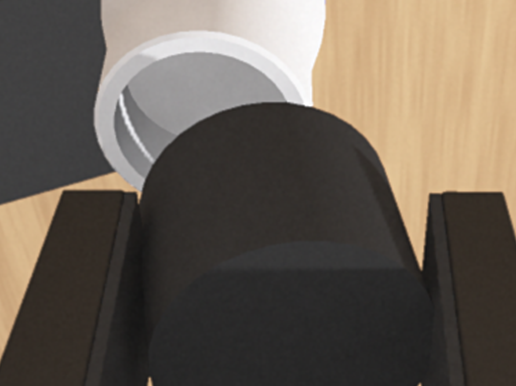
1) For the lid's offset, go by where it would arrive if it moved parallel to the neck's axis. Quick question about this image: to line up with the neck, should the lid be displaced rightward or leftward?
It should be displaced leftward.
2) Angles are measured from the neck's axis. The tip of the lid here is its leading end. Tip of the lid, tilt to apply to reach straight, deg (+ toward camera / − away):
3°
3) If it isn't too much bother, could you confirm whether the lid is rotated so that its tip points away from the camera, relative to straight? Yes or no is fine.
Yes
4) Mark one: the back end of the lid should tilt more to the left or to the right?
left
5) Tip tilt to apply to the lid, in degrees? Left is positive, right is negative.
-7°
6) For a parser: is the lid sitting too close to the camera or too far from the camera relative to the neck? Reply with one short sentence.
It is too far from the camera.
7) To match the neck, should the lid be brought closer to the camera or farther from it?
Closer
